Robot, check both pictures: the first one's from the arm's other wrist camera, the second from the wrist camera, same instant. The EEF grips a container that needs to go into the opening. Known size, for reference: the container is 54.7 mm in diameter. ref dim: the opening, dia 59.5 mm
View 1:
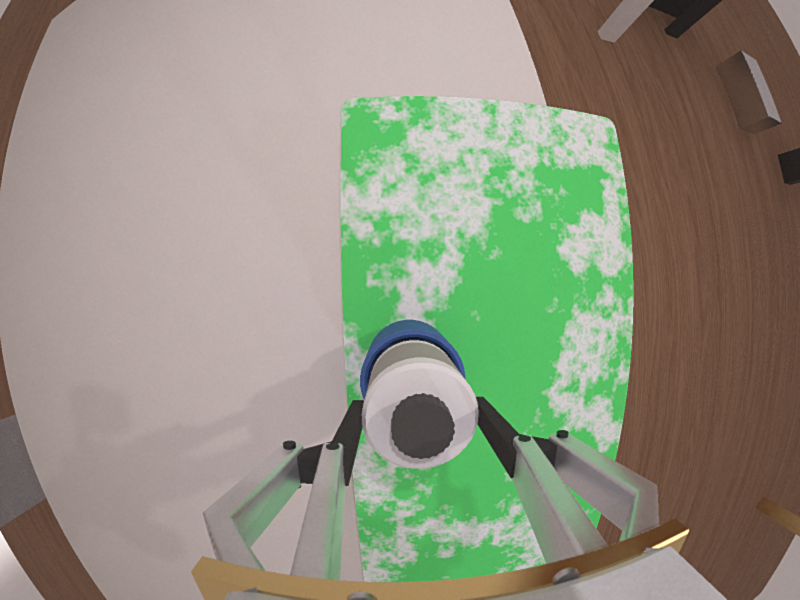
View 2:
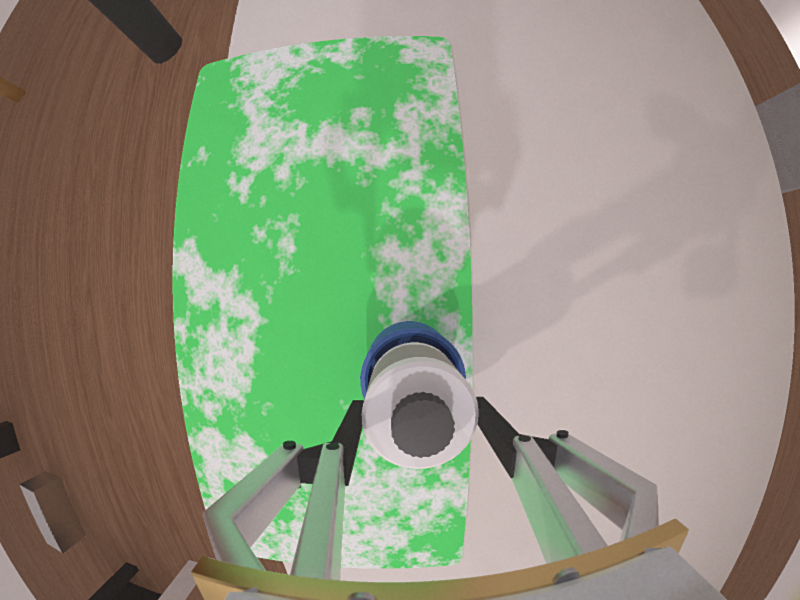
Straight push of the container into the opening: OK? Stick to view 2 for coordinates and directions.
Yes. It's lined up and straight, so push it straight in.
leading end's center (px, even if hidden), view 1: [413, 381]
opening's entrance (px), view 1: [413, 382]
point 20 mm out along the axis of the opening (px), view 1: [414, 391]
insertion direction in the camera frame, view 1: [0.00, -0.04, 1.00]
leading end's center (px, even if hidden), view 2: [413, 383]
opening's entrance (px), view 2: [413, 381]
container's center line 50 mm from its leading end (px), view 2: [418, 409]
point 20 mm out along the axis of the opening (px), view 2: [415, 389]
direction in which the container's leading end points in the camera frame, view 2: [0.00, 0.00, 1.00]
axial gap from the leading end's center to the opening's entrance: 2.5 mm
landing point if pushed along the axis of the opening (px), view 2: [413, 382]
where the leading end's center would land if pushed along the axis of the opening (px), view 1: [413, 380]
